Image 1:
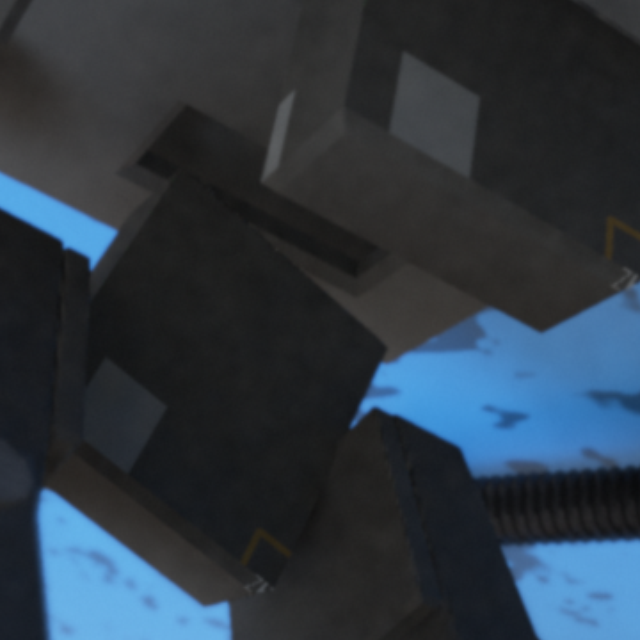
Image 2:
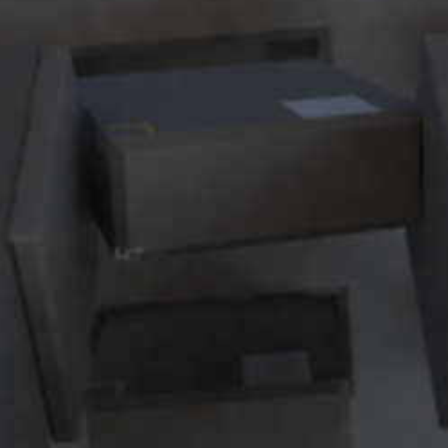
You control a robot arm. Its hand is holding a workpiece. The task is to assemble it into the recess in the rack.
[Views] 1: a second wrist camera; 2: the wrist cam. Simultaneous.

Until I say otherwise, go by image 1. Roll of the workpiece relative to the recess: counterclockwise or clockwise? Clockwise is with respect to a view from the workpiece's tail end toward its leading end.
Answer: Clockwise

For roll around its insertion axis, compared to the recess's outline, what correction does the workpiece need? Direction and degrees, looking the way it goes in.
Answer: Counterclockwise 2.8°

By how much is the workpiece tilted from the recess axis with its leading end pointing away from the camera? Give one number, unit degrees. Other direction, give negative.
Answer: 5.8

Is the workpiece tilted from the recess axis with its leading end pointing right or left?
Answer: Right

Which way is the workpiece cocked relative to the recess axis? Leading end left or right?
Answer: Right

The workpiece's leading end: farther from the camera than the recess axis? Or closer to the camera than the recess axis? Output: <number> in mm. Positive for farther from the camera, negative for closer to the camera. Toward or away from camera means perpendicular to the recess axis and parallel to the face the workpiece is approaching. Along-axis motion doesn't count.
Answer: 0.1

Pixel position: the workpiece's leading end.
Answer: (262, 273)

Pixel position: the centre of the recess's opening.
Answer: (275, 207)

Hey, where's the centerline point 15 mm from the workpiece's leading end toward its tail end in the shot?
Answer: (193, 391)

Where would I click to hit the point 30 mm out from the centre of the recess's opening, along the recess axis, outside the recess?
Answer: (213, 488)

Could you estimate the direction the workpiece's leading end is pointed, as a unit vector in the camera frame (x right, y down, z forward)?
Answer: [0.44, -0.74, 0.51]

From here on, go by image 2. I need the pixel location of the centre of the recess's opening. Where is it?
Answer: (198, 99)

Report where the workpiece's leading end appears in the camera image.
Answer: (194, 115)

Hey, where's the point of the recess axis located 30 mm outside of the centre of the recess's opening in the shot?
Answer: (185, 178)

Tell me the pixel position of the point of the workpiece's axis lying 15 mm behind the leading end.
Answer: (232, 147)

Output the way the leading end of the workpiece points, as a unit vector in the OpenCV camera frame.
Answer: [-0.26, -0.20, 0.95]

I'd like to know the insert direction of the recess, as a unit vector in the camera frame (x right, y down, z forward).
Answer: [-0.01, -0.24, 0.97]

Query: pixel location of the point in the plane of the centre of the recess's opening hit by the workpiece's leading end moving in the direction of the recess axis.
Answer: (197, 98)

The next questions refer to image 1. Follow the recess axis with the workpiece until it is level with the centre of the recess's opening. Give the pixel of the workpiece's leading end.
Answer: (276, 208)

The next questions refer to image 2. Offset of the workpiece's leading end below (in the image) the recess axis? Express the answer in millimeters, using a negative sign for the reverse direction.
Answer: -0.1
